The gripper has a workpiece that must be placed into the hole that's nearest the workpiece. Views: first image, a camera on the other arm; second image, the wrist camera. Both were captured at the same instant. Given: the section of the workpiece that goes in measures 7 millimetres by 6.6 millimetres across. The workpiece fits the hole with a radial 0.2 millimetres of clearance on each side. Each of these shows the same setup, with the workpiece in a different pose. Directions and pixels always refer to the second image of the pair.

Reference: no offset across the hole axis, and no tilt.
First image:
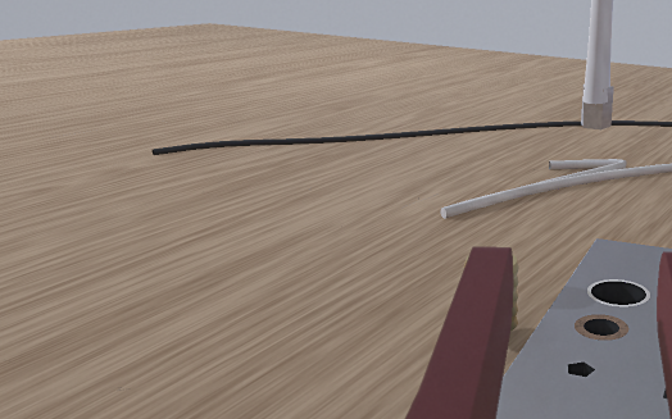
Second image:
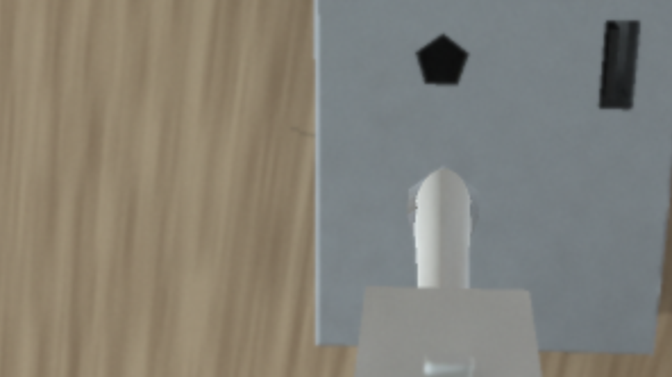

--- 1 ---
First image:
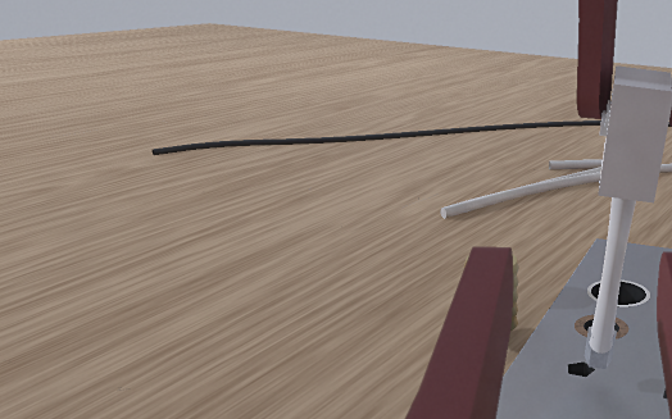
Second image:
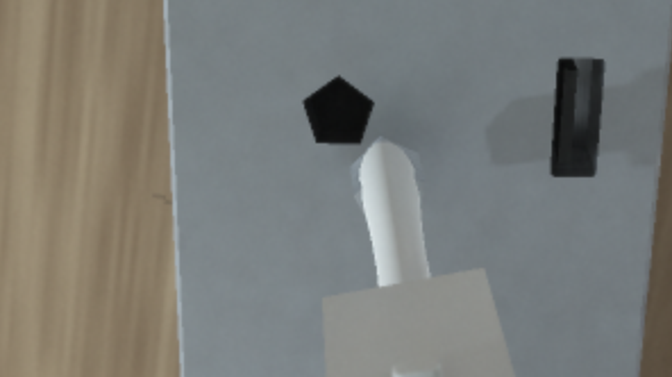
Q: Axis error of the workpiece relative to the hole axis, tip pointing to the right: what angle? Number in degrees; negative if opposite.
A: -5
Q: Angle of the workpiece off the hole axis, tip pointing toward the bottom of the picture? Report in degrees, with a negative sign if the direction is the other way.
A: -4
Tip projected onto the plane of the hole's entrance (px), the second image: (387, 154)
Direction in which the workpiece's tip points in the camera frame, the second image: [-0.04, -0.49, 0.87]

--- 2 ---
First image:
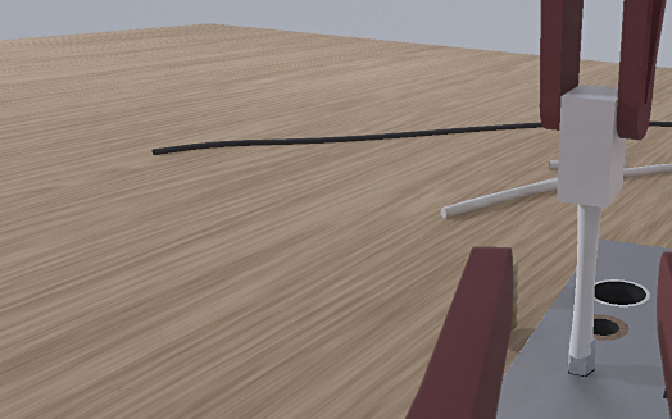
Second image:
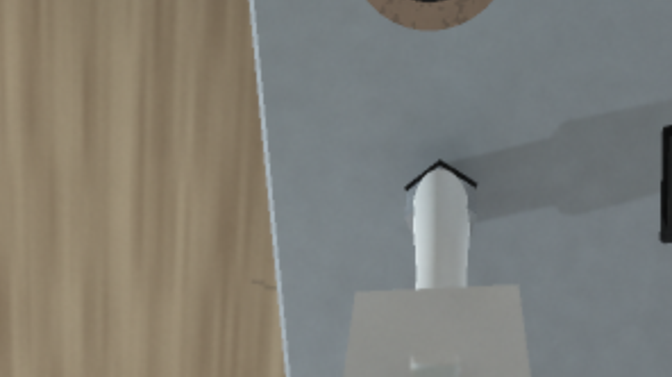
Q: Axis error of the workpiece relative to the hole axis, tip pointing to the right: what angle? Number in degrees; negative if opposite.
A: 0
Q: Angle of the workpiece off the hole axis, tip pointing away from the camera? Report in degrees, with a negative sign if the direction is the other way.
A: 0
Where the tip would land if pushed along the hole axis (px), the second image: (441, 198)
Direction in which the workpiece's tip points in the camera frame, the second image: [0.05, -0.45, 0.89]
